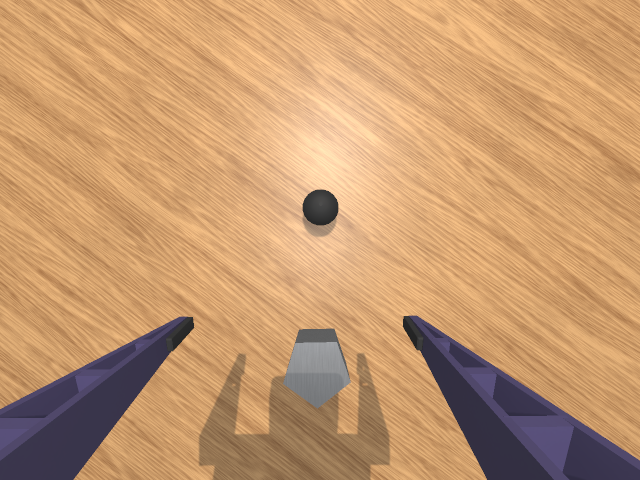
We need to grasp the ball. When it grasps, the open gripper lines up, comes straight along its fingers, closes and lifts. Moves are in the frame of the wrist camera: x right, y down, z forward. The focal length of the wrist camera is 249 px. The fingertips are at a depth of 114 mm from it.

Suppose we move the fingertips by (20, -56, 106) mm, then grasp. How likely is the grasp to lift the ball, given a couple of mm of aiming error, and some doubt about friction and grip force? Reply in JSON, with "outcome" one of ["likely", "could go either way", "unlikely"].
{"outcome": "could go either way"}

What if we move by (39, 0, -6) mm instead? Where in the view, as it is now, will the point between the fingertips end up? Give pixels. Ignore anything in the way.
(387, 326)

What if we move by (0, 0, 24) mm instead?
(302, 308)

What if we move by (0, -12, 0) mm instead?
(298, 296)

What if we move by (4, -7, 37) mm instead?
(310, 290)
